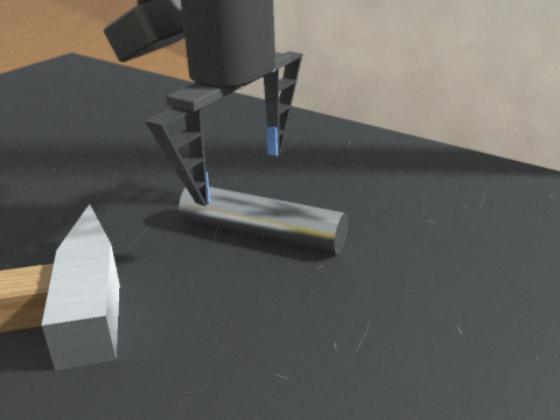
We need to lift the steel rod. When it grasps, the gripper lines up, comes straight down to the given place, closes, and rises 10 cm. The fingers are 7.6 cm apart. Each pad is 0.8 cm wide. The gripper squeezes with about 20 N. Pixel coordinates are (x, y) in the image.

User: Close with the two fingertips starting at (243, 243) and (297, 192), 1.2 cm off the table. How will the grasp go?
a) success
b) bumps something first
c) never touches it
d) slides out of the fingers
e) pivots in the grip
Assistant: a
